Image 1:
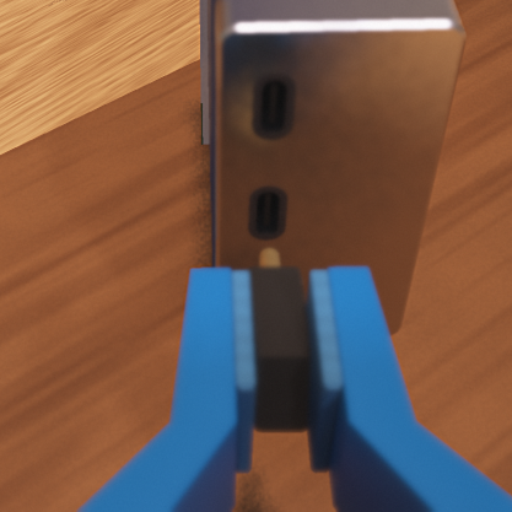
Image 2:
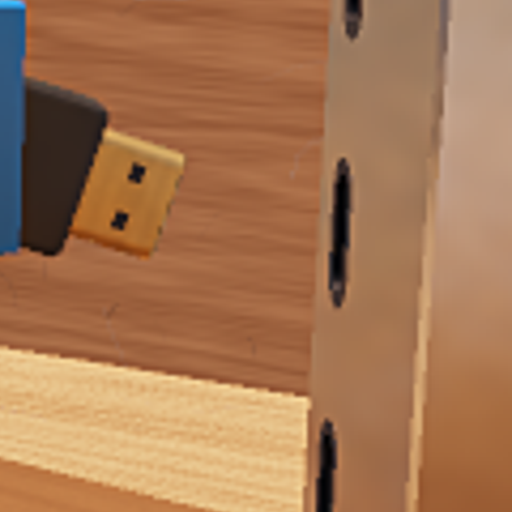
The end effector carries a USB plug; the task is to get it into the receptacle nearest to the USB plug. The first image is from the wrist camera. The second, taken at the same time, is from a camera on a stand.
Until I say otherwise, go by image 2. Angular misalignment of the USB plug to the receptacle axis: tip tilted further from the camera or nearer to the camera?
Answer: Further

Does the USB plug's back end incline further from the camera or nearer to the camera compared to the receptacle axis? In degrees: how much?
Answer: Nearer, 2.4°

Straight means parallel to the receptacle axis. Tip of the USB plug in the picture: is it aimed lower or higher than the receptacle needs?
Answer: lower

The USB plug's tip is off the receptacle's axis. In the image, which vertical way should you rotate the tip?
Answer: Up

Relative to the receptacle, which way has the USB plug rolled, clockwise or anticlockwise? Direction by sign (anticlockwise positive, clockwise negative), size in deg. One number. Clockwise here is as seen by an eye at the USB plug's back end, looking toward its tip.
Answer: 0.0

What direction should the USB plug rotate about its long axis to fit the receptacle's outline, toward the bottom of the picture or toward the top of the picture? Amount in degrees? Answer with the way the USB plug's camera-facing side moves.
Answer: 0.0°

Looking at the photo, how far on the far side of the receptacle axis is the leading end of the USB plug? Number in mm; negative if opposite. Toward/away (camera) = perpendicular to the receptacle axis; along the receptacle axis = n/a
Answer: +0.4

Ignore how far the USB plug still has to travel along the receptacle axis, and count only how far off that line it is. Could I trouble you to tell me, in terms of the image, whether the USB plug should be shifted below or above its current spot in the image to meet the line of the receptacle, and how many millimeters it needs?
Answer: Below, 2.0 mm

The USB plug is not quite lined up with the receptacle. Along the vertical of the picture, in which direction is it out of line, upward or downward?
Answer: Upward
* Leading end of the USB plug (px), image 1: (268, 274)
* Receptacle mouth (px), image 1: (267, 213)
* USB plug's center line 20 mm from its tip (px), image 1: (279, 367)
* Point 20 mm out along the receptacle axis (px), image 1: (276, 325)
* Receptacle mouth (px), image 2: (340, 233)
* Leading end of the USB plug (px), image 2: (167, 208)
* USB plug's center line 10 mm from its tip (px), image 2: (41, 167)
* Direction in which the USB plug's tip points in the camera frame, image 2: [0.95, 0.28, 0.13]
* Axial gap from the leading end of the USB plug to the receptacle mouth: 13.0 mm
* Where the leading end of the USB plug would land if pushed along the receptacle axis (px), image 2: (339, 206)
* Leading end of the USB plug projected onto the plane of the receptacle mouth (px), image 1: (263, 204)

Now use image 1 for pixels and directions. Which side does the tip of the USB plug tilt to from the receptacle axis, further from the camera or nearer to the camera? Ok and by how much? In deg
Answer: Further, 18.1°

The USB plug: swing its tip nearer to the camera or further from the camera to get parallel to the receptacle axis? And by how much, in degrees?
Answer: Nearer, 18.1°
